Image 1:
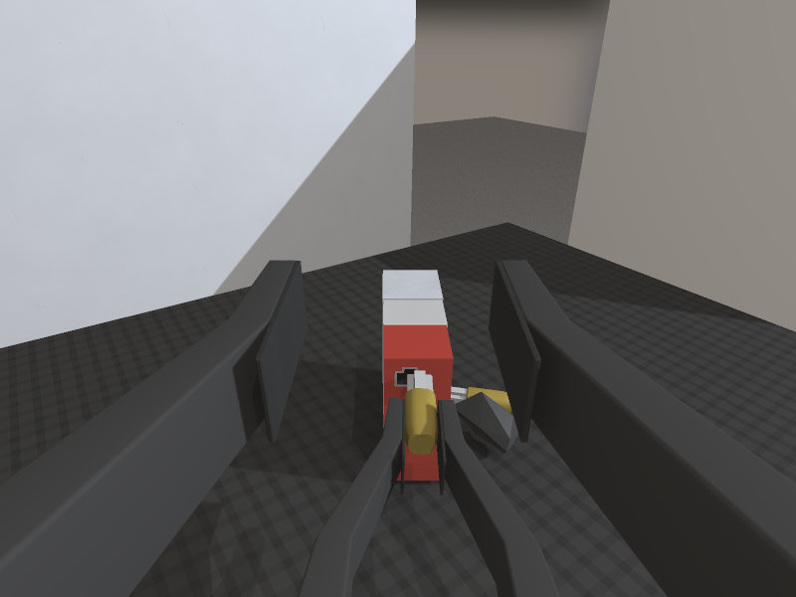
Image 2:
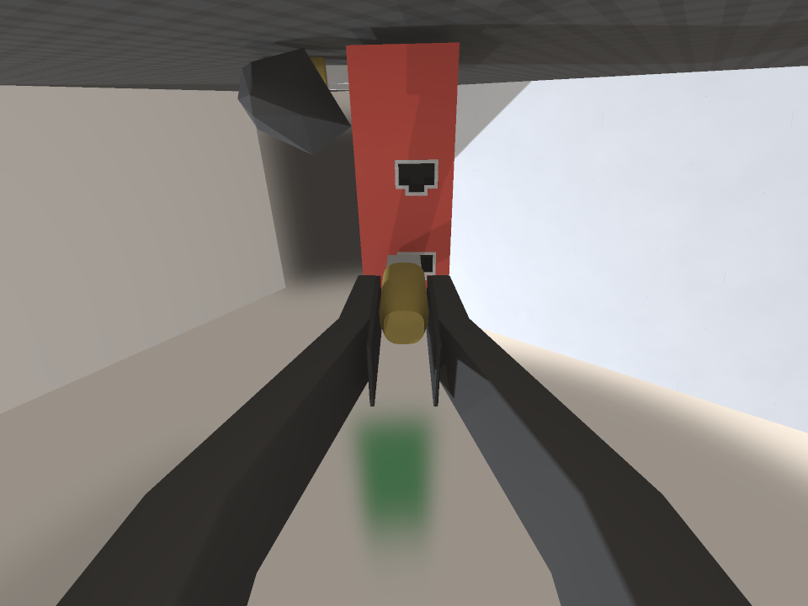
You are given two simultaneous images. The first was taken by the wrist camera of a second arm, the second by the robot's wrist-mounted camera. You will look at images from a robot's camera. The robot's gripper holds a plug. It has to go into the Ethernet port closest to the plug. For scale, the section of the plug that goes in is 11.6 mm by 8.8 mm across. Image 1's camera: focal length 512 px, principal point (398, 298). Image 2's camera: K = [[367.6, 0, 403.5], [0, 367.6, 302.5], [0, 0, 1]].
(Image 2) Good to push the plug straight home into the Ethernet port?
No. Tilt the plug's back end 2 deg left, pivoting on its tip. Shift the plug 4.6 mm right. Then push it straight in.
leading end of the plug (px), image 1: (419, 380)
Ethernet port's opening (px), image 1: (409, 378)
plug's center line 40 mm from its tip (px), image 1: (421, 438)
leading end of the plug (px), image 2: (404, 263)
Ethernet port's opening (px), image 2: (416, 263)
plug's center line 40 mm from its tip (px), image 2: (404, 320)
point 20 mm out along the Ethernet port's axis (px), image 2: (416, 287)
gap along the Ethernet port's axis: 0.4 mm
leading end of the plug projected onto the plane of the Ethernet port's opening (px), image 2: (404, 262)
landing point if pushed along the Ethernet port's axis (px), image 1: (419, 379)
